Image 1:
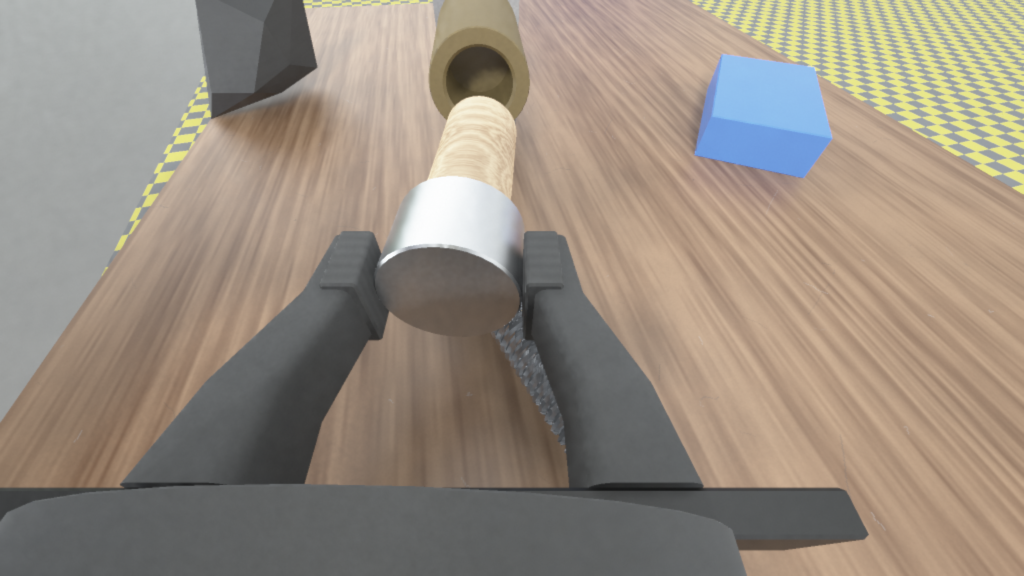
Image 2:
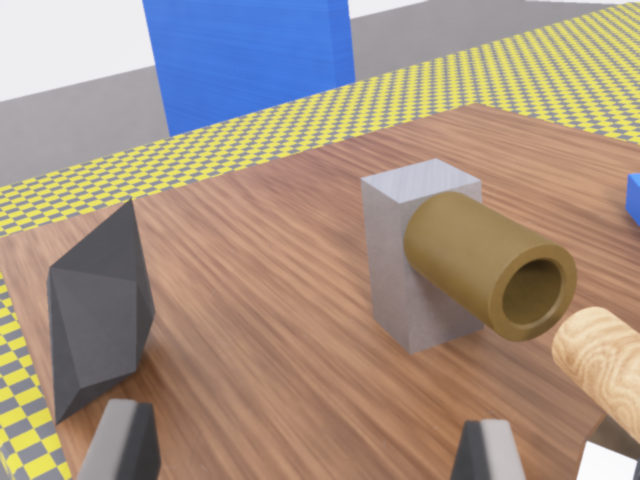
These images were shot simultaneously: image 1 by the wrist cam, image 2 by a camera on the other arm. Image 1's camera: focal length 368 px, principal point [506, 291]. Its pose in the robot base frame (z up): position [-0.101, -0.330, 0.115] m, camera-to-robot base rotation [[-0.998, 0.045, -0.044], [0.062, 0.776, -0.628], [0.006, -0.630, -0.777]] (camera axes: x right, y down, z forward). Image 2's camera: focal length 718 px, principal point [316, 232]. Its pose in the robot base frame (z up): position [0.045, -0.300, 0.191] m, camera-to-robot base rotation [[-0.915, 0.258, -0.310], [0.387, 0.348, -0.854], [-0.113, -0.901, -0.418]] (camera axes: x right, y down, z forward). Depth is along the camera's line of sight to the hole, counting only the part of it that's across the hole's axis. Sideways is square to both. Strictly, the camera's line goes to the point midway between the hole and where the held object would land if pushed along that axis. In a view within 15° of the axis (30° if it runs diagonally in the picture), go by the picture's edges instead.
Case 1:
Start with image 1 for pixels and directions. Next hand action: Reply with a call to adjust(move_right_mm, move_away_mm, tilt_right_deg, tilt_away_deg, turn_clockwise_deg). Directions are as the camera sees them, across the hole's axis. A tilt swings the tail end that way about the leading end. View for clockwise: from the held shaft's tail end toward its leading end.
adjust(-0.2, -5.0, 7, 0, 0)
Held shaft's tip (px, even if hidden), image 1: [482, 129]
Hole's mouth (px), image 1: [479, 86]
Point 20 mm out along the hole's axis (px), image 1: [480, 110]
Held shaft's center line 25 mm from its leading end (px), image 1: [474, 170]
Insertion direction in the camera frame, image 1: [-0.06, -0.78, 0.63]
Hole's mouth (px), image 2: [534, 293]
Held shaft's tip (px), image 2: [581, 337]
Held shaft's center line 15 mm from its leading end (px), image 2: [610, 361]
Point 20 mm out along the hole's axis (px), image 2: [573, 319]
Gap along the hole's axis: 23.9 mm
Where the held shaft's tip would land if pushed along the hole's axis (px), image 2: [534, 305]
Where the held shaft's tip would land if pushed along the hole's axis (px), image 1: [480, 99]
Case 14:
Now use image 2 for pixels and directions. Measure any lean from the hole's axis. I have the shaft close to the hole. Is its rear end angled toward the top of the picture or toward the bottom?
Bottom
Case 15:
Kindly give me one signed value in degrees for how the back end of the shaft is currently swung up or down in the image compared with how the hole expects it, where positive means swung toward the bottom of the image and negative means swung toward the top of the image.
+5°
